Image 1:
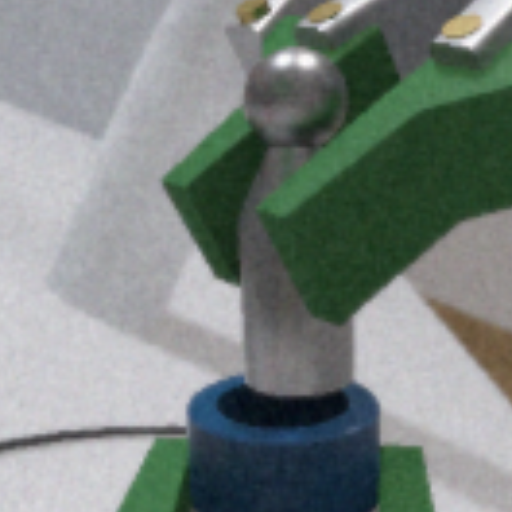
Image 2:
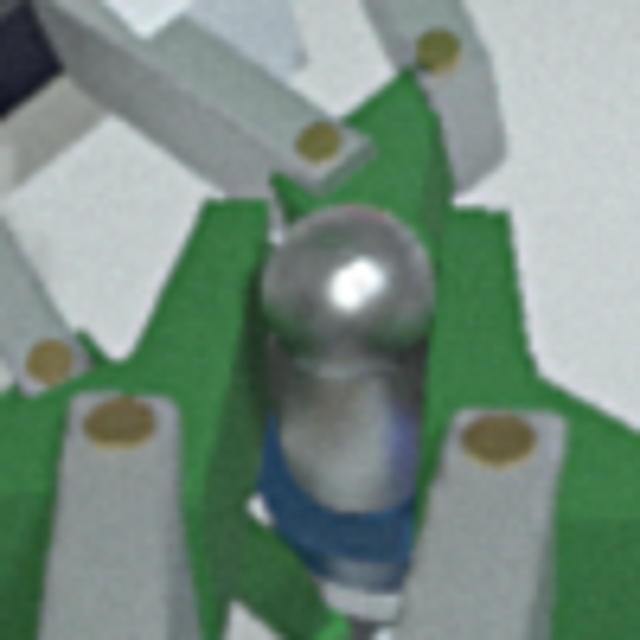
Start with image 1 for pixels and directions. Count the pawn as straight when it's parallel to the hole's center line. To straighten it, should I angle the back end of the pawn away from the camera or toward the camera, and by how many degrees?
Toward the camera, 1.7 degrees

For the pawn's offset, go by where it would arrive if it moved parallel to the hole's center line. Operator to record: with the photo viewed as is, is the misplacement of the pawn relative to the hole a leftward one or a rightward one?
Rightward

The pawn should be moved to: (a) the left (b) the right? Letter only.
a
